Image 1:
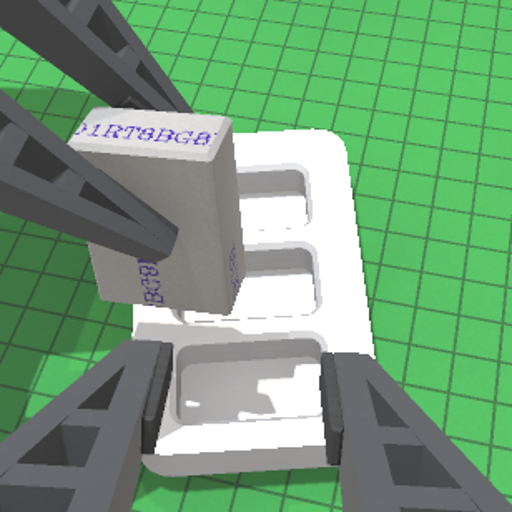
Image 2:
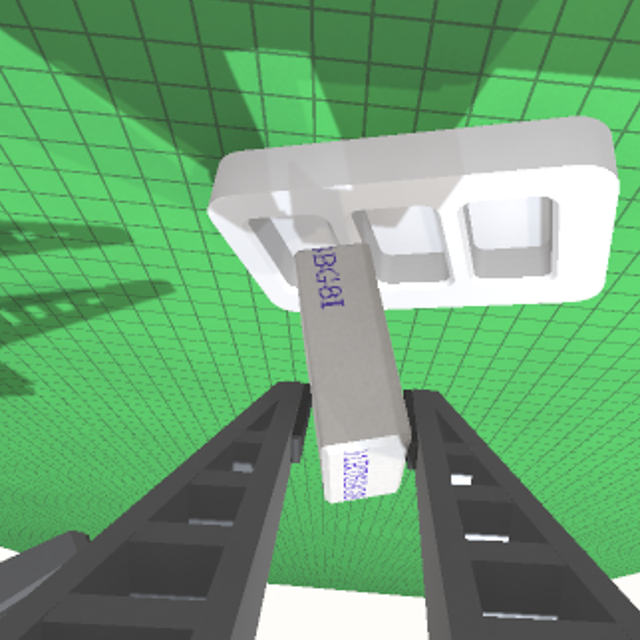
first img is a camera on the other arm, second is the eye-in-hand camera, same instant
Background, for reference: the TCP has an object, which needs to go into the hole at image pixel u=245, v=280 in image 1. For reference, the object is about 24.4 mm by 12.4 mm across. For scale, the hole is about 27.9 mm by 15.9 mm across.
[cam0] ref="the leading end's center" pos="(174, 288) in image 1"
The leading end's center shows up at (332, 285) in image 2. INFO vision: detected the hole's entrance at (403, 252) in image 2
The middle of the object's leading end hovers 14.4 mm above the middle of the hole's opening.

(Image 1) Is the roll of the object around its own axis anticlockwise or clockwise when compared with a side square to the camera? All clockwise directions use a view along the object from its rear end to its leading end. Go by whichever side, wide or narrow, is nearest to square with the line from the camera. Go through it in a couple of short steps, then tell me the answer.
Across its leading end, its midline runs from (116, 281) to (234, 295)
Square to the camera, that would run from (112, 298) to (235, 277)
So it's rolled about 24° clockwise
=> Clockwise
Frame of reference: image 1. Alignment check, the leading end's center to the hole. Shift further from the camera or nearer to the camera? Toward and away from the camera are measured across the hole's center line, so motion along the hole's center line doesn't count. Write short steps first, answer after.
Image 1: leading end at (174, 288), hole at (245, 280)
Image 2: leading end at (332, 285), hole at (403, 252)
Let g be the gap along the axis, d the offset away from image 1's camera, and s the offset to the right in image 1
s ≈ -13.6 mm
In image 1 it looks 0.0 mm out along the axis: 0.54 g + 0.84 d + 0.06 s = 0.0
In image 2 it looks 6.6 mm out along the axis: 0.84 g - 0.18 d + 0.51 s = 6.6
Solving: g = 14.3 mm, d = -8.3 mm
=> Further
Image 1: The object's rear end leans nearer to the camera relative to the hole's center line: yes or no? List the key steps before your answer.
If it were straight, the object would be seen about 33° from end-on
It's seen about 48° from end-on
Its rear end leans 48 - 33 = 15° further from the camera, so its leading end points nearer to the camera
=> No
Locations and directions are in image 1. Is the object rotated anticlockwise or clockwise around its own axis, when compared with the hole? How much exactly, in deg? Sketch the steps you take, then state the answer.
Across its leading end, its midline runs from (116, 281) to (234, 295)
Matched to the hole, that would run from (113, 292) to (236, 283)
So it's rolled about 15° clockwise
=> 15° clockwise
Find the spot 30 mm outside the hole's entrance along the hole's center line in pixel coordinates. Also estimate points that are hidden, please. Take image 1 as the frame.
(236, 188)
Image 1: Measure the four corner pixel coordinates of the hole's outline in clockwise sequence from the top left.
(177, 252), (311, 244), (318, 310), (176, 319)
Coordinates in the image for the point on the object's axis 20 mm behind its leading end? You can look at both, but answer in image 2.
(350, 387)
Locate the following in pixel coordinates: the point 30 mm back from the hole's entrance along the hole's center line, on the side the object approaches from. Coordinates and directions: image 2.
(394, 393)
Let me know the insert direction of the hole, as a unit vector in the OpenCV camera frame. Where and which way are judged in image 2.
[0.08, -0.86, 0.51]
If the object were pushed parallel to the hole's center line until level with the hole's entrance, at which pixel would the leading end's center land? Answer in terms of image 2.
(340, 220)
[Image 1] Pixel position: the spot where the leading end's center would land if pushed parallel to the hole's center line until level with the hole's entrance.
(183, 327)
